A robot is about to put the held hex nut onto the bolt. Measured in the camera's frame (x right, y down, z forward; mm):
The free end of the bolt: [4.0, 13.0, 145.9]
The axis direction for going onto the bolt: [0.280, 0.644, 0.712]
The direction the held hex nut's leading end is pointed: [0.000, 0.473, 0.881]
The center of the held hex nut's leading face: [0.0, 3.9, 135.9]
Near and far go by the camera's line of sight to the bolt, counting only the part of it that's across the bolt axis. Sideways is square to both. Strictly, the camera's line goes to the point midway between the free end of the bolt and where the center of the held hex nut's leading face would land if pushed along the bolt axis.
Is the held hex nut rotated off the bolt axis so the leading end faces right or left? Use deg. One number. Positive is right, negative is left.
-11
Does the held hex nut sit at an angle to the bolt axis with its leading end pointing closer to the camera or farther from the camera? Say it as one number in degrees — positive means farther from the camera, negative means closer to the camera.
19
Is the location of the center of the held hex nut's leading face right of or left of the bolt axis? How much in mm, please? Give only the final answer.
0.0 mm
